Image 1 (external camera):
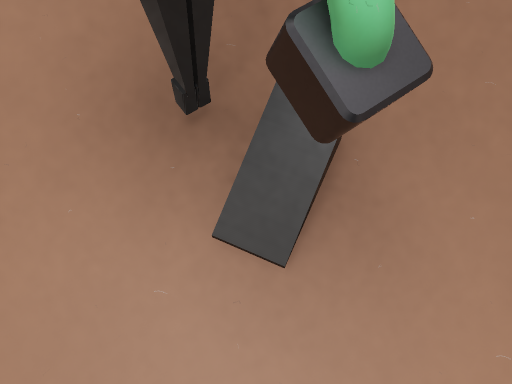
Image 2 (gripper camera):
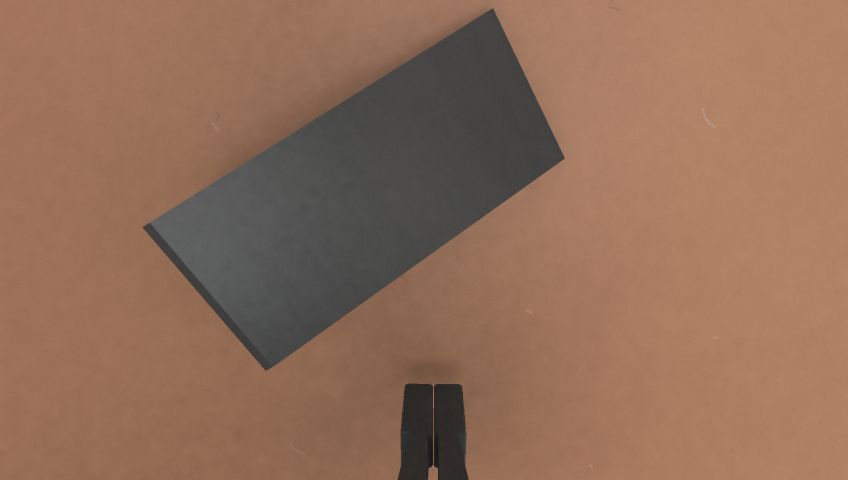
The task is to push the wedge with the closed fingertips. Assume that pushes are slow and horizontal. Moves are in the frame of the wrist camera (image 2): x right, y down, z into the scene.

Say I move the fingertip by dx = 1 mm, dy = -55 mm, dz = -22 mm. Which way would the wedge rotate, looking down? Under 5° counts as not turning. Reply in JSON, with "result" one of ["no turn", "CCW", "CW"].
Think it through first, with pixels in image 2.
The push goes from (433, 400) to (438, 202).
In image 2, it goes mostly up.
The center of mass is at (343, 203).
The push's line passes right of the center of mass.
Pushing up, right of the center of mass, turns it counterclockwise.
Answer: {"result": "CCW"}
